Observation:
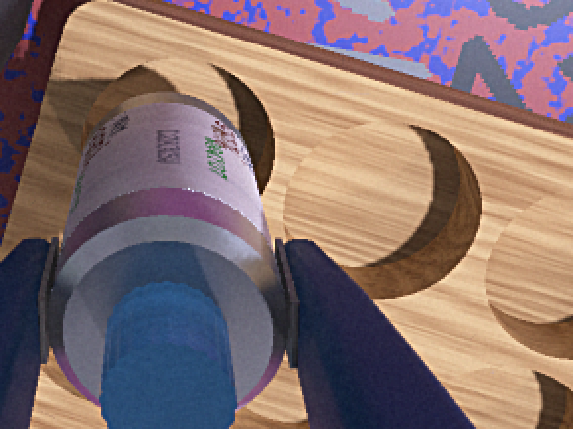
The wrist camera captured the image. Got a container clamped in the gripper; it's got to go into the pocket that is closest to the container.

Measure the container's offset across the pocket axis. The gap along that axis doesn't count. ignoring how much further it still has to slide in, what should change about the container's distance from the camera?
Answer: make it closer
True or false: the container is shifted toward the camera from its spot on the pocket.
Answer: False
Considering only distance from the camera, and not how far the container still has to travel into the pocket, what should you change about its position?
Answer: Move it closer to the camera
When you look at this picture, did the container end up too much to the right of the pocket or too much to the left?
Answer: left
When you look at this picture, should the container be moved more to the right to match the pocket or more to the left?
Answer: right
